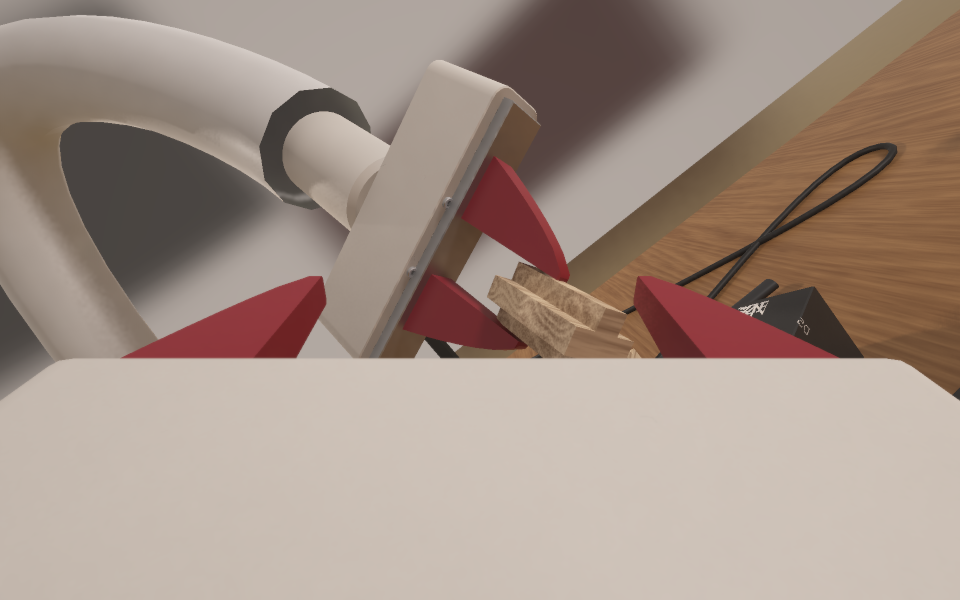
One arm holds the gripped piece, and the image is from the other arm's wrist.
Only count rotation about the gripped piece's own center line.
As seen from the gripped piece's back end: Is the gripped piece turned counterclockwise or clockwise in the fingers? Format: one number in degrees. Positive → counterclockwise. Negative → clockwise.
-5.3
